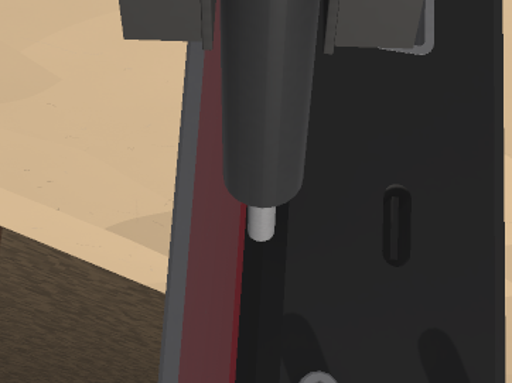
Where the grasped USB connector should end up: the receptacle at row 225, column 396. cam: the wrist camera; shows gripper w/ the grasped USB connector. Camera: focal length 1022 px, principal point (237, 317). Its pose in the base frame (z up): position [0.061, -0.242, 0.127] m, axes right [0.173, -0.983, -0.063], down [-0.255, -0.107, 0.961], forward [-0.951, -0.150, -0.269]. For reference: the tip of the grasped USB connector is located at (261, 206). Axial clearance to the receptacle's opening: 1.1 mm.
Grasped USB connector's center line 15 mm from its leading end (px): (265, 100)
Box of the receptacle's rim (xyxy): [382, 184, 411, 266]
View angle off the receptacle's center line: 28°
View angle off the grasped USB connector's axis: 35°
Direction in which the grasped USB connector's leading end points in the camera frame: [0.00, 0.49, 0.87]
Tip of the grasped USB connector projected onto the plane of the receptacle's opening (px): (259, 210)
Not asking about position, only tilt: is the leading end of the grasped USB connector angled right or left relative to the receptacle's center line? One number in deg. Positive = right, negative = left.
10
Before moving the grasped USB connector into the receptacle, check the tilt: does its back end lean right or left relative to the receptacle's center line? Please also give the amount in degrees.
10° left
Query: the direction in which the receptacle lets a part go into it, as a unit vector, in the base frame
[-1.00, 0.00, 0.00]
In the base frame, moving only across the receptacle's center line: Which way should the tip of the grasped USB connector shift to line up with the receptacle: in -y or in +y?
-y
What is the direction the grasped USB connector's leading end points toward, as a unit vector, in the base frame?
[-0.96, -0.18, 0.23]
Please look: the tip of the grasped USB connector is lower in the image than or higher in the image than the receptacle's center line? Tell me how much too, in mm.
1 mm higher
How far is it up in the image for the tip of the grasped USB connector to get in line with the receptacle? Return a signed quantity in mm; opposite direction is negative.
-1
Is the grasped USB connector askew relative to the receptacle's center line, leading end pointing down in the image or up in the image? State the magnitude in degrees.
14° down
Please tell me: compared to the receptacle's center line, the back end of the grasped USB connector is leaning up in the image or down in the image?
Up
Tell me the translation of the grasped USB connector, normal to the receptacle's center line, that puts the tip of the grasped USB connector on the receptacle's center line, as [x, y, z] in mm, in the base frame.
[0.0, -13.8, -0.3]
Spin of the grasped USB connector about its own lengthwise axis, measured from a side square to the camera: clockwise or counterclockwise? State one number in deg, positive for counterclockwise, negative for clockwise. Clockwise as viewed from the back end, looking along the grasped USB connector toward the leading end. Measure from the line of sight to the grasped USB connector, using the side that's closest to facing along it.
0
